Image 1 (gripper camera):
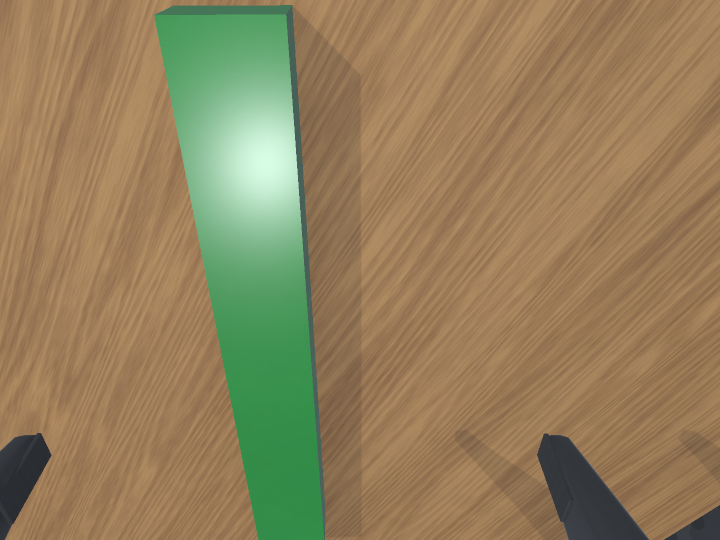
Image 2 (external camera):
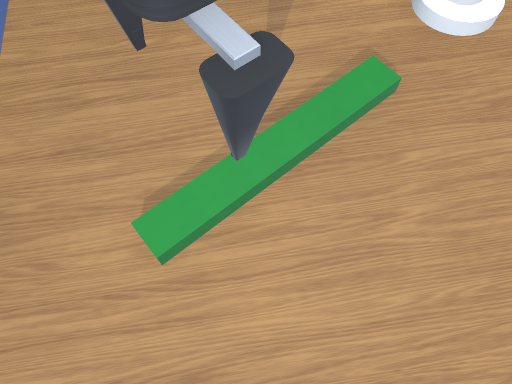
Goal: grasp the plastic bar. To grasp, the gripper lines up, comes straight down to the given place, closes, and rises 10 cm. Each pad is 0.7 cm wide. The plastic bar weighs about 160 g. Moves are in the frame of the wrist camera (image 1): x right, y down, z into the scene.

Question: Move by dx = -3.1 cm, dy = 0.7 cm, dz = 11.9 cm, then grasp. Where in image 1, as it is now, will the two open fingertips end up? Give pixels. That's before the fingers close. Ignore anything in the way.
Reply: (140, 369) and (377, 370)

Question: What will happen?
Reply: It's held firmly, and lifts cleanly.
